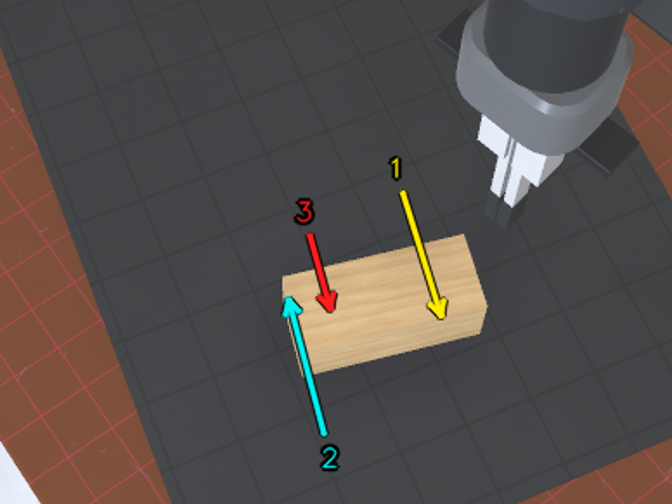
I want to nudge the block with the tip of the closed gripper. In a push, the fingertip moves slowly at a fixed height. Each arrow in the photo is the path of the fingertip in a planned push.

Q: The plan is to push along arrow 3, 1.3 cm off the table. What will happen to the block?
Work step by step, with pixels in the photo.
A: The push goes from (309, 235) to (330, 308).
In the photo, it goes mostly down.
The center of mass is at (382, 305). Projected to the push's height, it's at (382, 310).
The push's line passes left of the center of mass.
Pushing down, left of the center of mass, turns it counterclockwise.
Answer: It slides, and turns counterclockwise by about 20° (seen from above).
